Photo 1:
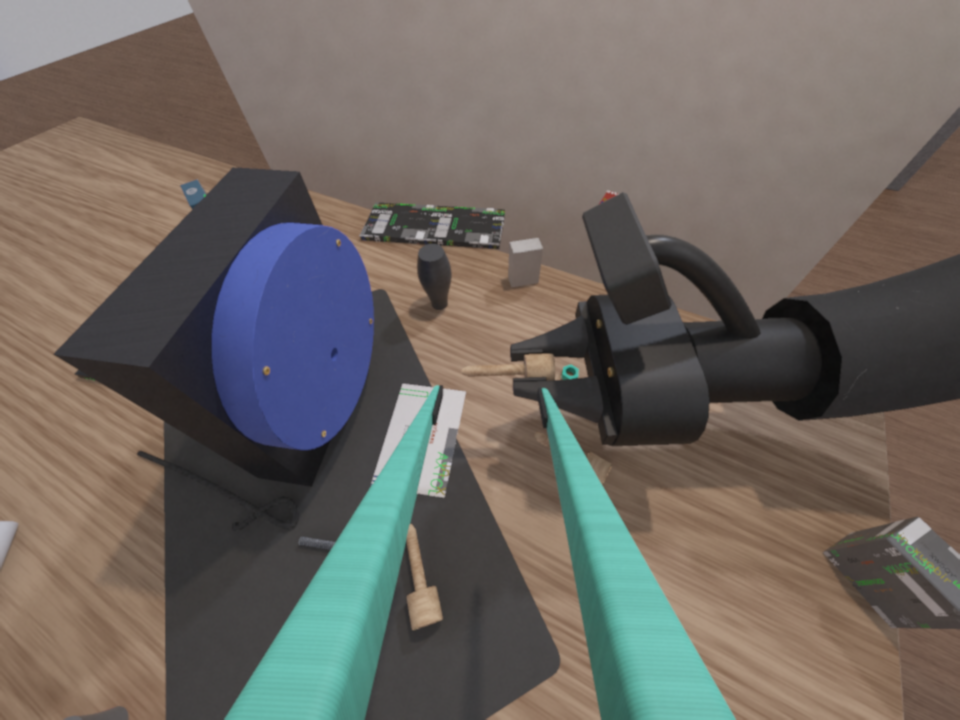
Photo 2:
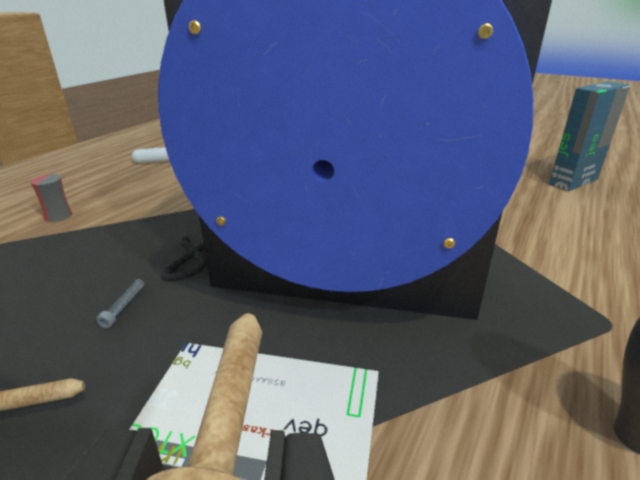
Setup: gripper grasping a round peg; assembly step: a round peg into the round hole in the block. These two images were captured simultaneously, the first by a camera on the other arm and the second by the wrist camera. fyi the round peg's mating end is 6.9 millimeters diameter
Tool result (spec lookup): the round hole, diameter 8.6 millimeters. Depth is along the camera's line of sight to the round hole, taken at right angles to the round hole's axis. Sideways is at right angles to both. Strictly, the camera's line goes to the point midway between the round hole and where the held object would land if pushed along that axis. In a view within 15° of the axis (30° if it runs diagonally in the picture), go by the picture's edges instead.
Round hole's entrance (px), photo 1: (334, 354)
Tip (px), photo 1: (461, 371)
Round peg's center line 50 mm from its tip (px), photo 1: (542, 368)
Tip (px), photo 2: (248, 319)
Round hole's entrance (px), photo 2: (323, 170)
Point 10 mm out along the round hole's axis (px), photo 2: (317, 180)
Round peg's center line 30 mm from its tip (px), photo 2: (217, 443)
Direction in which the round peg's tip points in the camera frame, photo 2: [0.02, -0.50, 0.87]
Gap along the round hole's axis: 83.1 mm
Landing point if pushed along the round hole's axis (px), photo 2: (323, 176)
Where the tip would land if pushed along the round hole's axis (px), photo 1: (335, 356)

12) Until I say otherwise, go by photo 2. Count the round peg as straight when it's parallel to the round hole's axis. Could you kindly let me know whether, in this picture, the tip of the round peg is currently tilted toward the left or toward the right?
The tip is tilted toward the left.

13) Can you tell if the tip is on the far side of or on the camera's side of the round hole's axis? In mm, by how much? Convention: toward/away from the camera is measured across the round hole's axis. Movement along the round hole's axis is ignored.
Far side, 2.0 mm

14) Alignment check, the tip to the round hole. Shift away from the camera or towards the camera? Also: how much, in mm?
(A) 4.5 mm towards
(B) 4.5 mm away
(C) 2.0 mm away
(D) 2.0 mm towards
D

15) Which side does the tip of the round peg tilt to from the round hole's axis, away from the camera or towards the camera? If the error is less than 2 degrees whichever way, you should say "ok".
Away

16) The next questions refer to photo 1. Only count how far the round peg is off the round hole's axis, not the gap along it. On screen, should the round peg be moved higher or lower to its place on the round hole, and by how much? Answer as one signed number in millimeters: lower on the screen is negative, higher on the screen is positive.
+1.2 mm

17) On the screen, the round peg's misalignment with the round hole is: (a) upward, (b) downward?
(b) downward
